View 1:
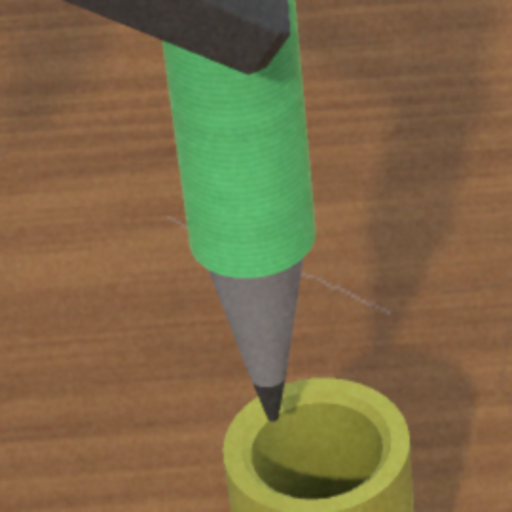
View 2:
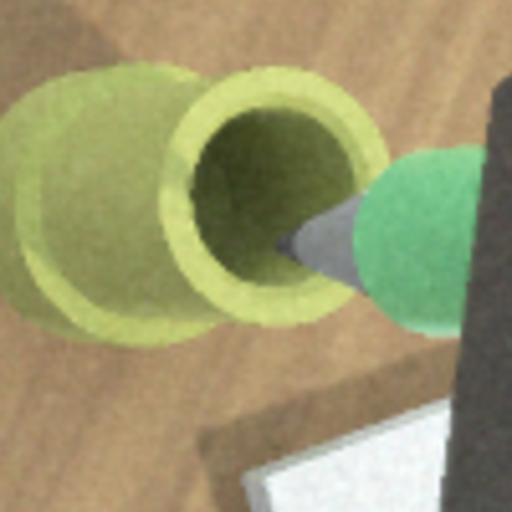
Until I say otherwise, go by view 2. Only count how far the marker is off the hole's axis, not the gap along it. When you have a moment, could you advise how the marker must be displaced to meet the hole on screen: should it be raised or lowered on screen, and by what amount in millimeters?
Raised, 3.4 mm
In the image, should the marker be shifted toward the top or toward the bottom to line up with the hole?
Toward the top
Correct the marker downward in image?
No
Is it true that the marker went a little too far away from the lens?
No
